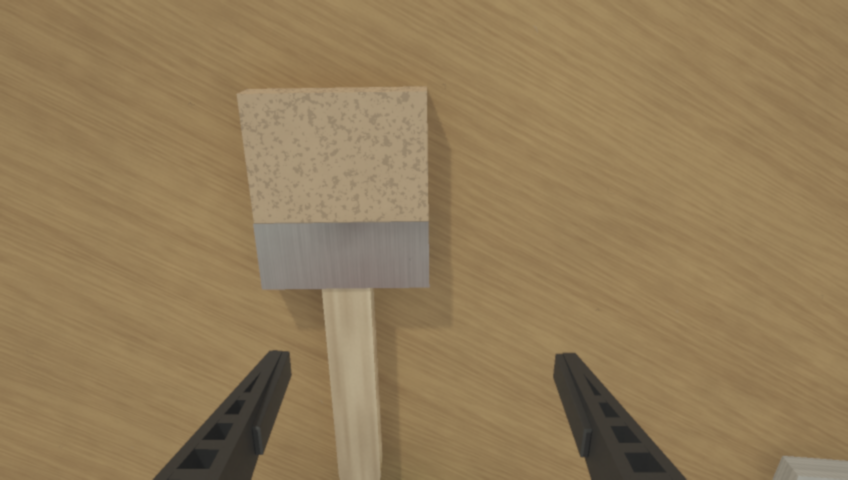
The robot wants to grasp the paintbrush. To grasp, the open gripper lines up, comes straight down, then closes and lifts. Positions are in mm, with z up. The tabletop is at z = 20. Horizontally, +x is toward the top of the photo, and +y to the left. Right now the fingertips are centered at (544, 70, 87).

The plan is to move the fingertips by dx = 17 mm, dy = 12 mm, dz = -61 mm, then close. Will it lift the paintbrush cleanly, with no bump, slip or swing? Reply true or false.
false
